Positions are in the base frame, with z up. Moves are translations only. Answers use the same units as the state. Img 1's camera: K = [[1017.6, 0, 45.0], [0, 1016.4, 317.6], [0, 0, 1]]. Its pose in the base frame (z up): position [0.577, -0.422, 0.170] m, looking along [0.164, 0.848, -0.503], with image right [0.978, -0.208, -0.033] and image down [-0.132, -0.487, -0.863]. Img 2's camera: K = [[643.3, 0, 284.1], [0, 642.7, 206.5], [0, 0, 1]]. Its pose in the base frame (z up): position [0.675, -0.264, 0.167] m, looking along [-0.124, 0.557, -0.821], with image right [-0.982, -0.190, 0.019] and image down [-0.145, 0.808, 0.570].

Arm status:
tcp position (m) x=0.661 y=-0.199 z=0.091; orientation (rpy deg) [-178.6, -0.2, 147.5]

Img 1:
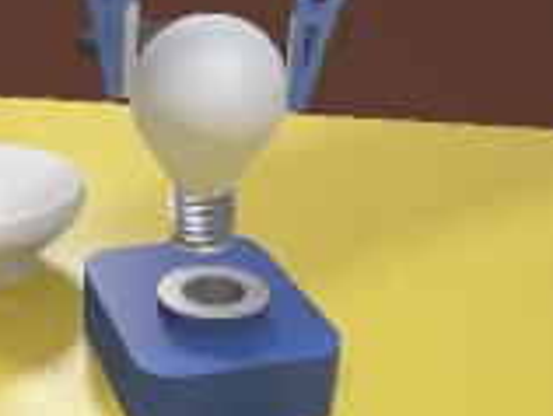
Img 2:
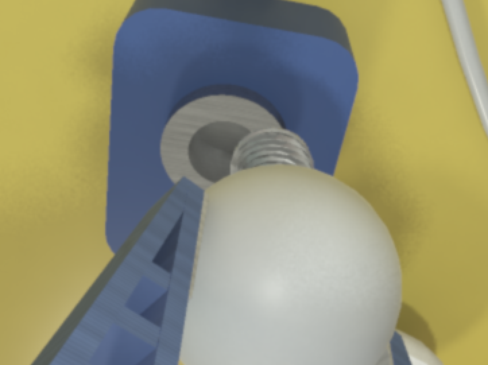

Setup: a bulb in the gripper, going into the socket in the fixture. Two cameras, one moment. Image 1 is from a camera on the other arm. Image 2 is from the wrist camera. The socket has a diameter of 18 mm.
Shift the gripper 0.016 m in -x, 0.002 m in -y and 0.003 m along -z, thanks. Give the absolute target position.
x=0.645 y=-0.201 z=0.088
